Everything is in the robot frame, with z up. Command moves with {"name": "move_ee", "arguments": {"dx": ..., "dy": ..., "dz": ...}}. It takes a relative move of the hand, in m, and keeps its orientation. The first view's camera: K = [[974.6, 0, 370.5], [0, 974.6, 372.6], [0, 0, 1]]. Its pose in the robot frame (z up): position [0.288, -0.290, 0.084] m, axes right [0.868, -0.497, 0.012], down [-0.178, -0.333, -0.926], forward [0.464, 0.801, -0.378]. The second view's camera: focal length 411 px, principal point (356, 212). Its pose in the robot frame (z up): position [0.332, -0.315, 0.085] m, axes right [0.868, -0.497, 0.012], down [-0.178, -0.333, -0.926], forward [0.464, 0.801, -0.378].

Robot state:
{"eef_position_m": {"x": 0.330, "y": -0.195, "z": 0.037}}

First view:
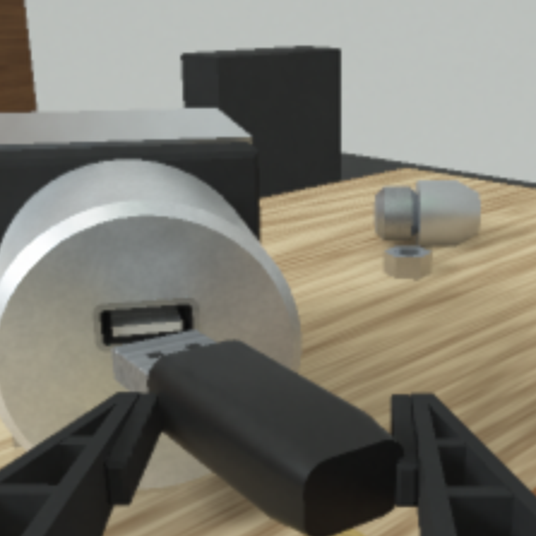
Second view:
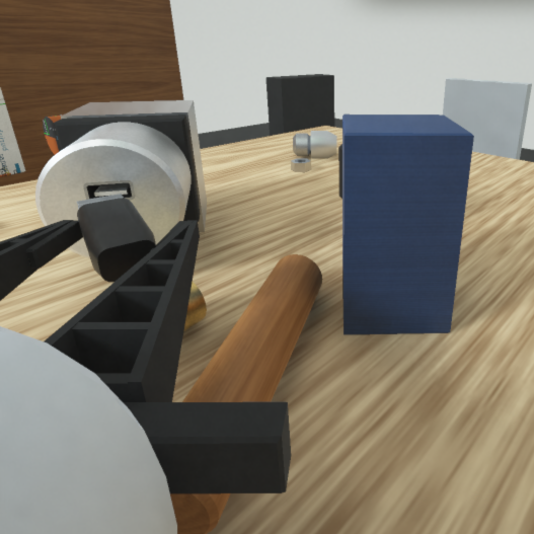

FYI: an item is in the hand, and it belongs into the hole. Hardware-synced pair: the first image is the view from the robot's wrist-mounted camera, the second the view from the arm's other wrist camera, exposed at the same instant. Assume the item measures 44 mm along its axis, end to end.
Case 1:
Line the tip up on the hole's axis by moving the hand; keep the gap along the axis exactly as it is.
{"name": "move_ee", "arguments": {"dx": 0.000, "dy": 0.000, "dz": 0.000}}
